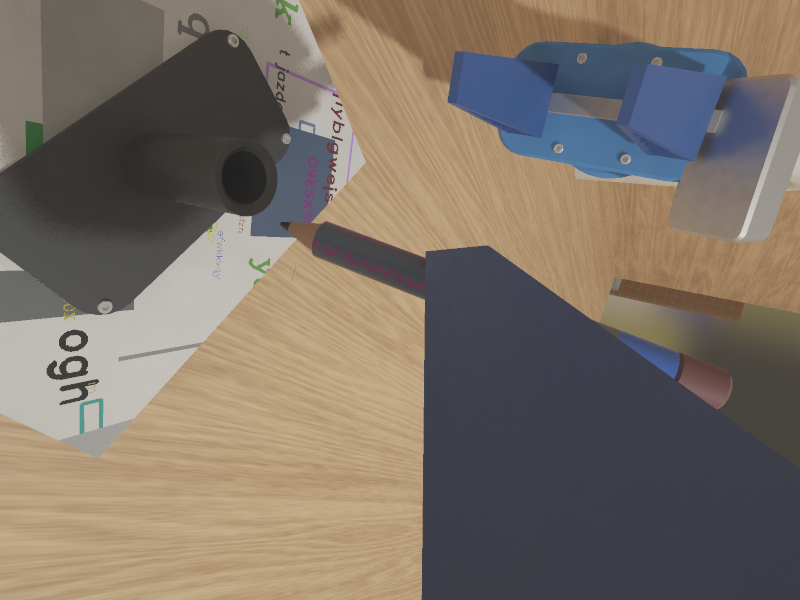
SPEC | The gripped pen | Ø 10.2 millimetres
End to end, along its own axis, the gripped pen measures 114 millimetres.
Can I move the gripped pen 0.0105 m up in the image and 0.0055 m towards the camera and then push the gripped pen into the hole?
Not yet. Tilt the gripped pen's back end 9° up in the image and 19° towards the camera, pivoting on its leading end. Then make that move, and push it straight in.
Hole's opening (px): (248,178)
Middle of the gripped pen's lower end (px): (281,223)
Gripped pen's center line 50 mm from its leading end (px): (449,288)
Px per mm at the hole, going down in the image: 3.7
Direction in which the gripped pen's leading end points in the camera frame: [-0.91, -0.36, 0.21]
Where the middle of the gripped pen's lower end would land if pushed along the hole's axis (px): (260,219)
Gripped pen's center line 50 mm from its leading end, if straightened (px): (434,257)
